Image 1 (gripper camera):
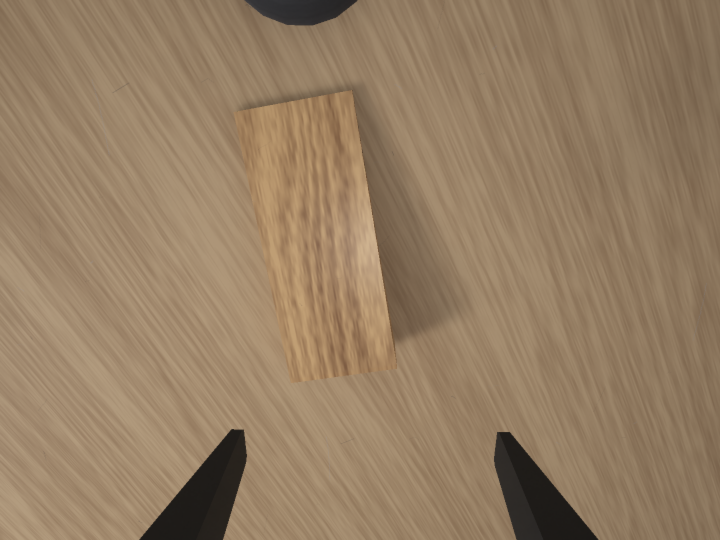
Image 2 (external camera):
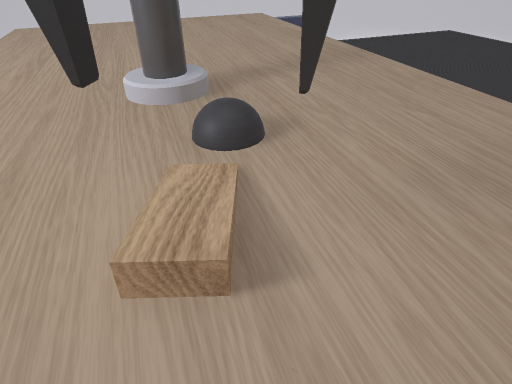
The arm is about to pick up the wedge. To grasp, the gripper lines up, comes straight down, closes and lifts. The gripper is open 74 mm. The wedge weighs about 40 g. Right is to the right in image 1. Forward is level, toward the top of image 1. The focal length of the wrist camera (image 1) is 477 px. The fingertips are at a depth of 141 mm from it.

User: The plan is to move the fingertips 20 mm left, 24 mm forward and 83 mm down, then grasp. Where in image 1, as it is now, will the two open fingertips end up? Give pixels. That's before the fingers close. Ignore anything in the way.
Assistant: [241, 267] and [409, 268]

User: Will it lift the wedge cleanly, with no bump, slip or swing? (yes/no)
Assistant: yes

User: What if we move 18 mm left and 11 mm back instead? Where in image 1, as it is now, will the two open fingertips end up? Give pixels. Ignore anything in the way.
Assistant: [191, 470] and [433, 473]

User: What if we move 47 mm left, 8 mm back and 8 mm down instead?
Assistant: [108, 445] and [338, 447]

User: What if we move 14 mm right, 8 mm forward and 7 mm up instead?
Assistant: [287, 438] and [557, 440]

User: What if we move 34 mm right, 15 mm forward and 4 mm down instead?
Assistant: [360, 395] and [616, 397]

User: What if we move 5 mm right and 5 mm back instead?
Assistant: [264, 457] and [511, 460]
